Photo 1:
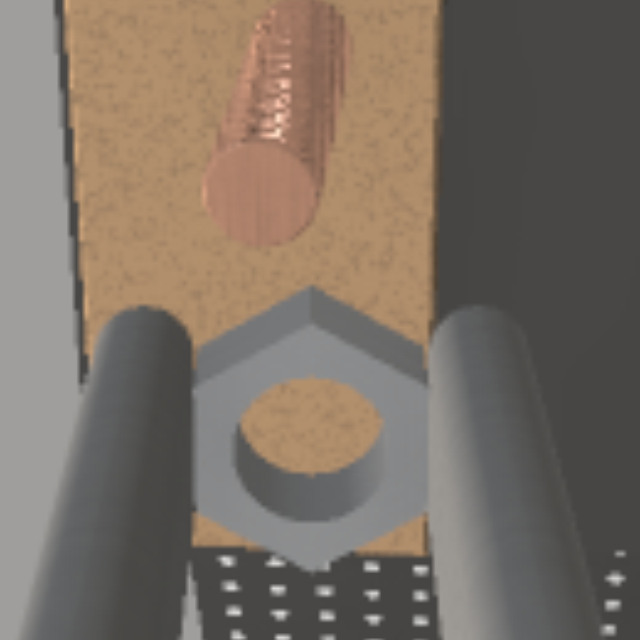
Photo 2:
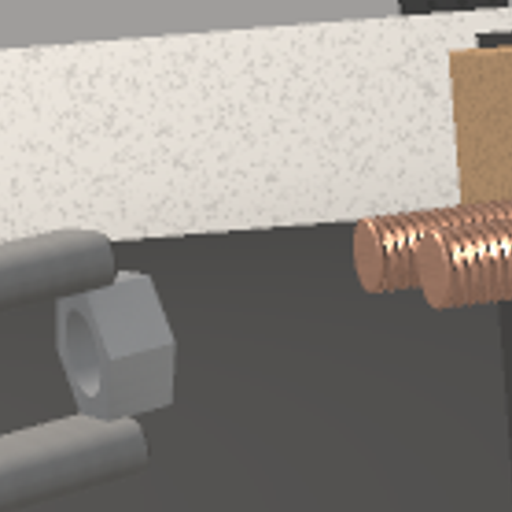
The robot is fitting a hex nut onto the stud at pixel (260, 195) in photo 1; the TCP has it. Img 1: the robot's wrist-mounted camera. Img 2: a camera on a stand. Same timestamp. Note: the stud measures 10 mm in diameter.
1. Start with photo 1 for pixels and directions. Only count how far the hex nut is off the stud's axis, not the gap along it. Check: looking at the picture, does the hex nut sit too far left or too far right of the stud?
Too far right
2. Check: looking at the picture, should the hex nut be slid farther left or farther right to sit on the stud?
Farther left
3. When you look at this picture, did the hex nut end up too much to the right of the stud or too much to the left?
right
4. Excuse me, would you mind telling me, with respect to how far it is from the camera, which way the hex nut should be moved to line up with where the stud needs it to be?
Nearer the camera
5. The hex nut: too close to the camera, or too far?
Too far
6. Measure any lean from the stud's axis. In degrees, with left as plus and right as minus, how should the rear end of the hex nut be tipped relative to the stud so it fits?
+4°
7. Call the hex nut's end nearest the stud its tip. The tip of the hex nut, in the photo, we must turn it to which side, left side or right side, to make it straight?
right
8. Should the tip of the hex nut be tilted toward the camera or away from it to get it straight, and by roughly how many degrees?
Toward the camera, 8°
